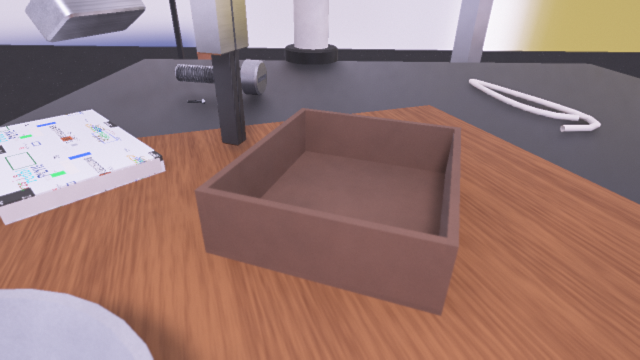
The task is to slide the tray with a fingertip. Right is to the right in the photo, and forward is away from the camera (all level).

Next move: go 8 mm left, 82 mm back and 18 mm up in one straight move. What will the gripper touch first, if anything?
Nothing
